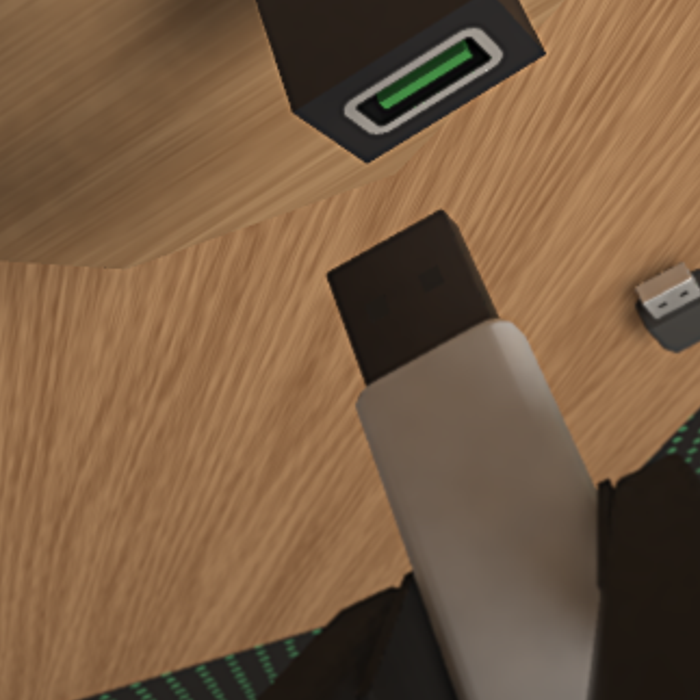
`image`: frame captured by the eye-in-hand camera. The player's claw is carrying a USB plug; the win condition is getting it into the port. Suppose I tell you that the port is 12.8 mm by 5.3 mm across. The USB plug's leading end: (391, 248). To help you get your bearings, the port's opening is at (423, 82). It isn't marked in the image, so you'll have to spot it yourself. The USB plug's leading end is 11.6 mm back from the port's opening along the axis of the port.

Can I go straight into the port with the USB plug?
Not yet. Swing the USB plug's tail end 2° left, pivoting on its leading end. Twist it 7° counterclockwise, as seen from its tail end. Shift the USB plug 8 mm right and 6 mm towards the camera. Then push it straight in.
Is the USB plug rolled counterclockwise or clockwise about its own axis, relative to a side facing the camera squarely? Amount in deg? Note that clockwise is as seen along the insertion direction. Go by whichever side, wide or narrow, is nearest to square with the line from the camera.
Counterclockwise, 12°
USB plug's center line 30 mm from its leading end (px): (526, 577)
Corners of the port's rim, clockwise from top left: (352, 107), (469, 34), (493, 58), (380, 128)
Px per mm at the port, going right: 10.8
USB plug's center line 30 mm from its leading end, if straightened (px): (512, 585)
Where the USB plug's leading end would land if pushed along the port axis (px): (355, 146)
